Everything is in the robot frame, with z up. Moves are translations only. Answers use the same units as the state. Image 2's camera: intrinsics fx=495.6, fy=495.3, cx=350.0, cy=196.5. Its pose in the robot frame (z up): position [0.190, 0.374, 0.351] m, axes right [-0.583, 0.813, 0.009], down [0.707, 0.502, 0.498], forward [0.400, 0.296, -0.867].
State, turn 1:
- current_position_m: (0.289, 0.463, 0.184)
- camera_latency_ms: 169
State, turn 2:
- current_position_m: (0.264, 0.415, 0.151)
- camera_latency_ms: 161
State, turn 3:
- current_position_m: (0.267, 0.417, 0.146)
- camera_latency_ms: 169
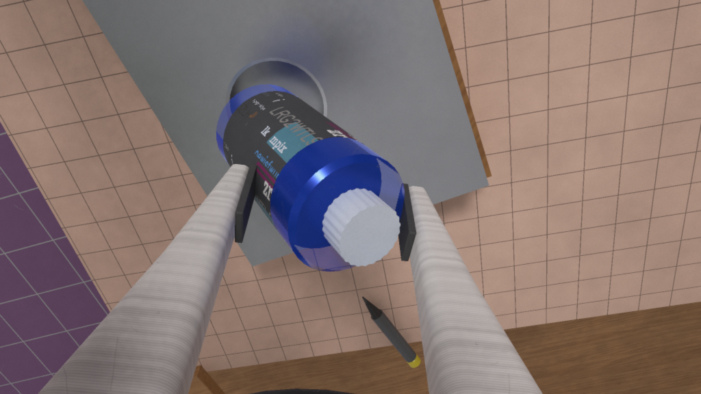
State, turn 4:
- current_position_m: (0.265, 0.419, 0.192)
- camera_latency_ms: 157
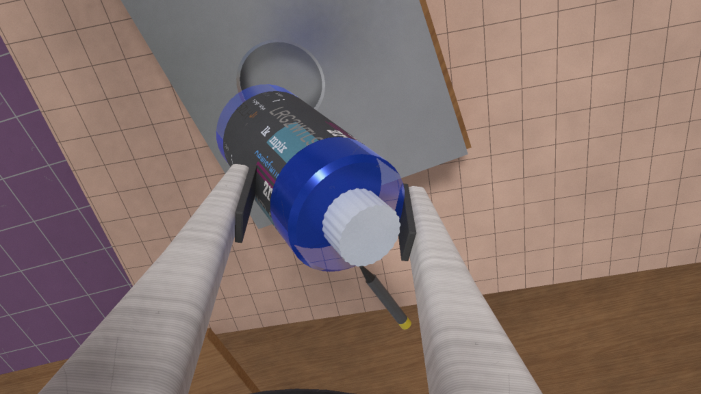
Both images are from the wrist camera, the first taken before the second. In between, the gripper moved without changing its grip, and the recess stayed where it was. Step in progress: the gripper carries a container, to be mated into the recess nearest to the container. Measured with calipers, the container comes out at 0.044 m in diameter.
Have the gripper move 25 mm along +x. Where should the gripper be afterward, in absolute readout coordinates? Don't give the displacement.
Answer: (0.290, 0.419, 0.192)
